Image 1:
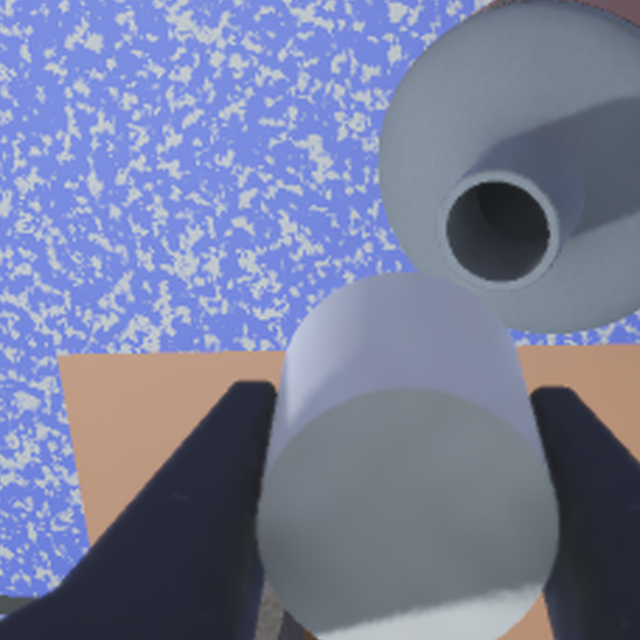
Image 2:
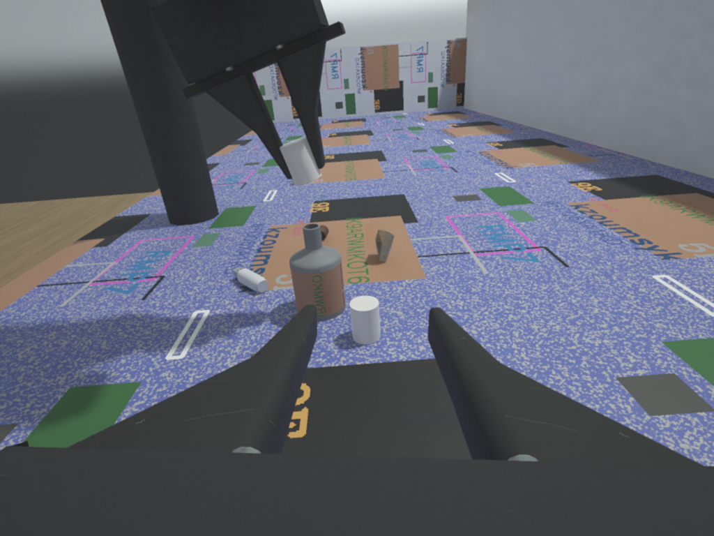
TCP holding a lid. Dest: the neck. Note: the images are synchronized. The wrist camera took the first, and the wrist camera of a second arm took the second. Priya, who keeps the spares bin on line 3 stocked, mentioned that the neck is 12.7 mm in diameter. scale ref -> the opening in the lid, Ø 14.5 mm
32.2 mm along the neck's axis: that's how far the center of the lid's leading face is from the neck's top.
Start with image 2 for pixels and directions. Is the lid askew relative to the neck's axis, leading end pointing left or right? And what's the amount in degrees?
Right, 15.4°
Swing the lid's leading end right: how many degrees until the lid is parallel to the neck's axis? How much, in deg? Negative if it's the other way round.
-15.4
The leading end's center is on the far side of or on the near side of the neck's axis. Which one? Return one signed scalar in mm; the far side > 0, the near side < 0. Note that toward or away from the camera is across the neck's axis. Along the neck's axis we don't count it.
3.8
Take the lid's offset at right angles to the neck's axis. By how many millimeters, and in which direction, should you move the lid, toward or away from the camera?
3.8 mm toward the camera
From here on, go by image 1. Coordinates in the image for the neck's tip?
(497, 232)
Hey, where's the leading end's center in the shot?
(401, 386)
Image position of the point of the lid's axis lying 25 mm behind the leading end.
(407, 518)
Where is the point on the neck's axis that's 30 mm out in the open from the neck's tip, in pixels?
(424, 329)
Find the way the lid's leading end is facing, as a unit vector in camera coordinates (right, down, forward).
[0.02, -0.25, 0.97]
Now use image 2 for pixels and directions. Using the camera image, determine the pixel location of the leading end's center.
(308, 180)
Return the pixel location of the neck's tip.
(311, 226)
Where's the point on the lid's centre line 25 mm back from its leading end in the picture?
(294, 144)
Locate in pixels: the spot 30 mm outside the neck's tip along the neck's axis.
(305, 185)
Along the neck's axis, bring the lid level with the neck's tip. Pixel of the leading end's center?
(314, 224)
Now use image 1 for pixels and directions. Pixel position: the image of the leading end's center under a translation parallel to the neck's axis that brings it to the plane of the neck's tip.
(483, 271)
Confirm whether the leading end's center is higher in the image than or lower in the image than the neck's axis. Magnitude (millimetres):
Lower, 4.2 mm
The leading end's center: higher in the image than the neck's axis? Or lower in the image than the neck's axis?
Lower
